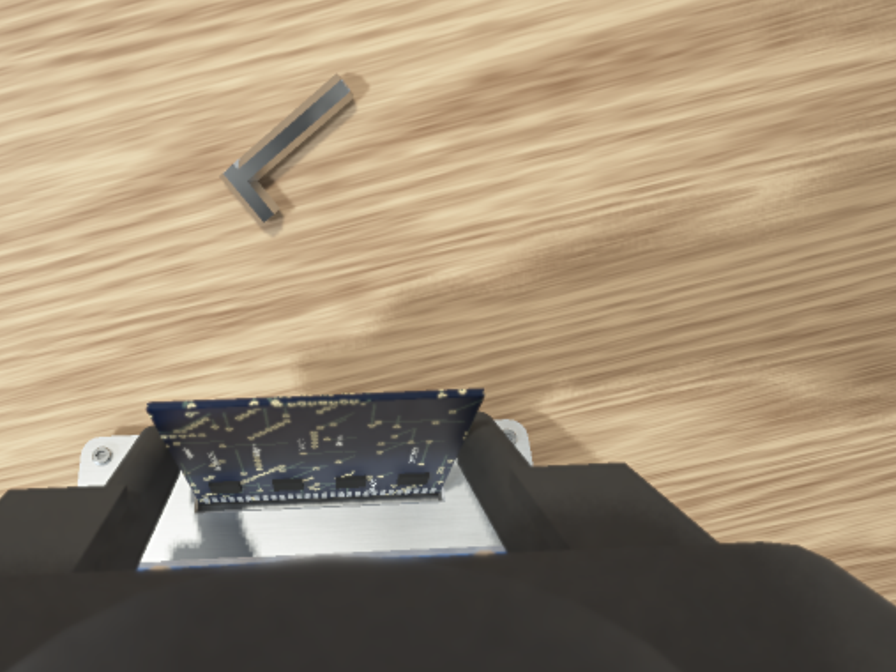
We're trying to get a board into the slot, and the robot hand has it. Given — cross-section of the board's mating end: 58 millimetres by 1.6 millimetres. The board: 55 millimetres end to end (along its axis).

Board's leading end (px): (319, 494)
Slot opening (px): (320, 499)
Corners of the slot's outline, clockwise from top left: (197, 498), (441, 487), (442, 500), (196, 511)
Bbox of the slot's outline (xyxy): [196, 487, 442, 511]
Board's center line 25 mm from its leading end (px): (318, 459)
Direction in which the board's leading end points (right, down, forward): [0.00, 0.42, 0.91]
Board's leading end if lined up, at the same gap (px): (320, 497)
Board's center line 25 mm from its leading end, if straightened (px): (318, 459)
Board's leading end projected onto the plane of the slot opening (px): (320, 496)
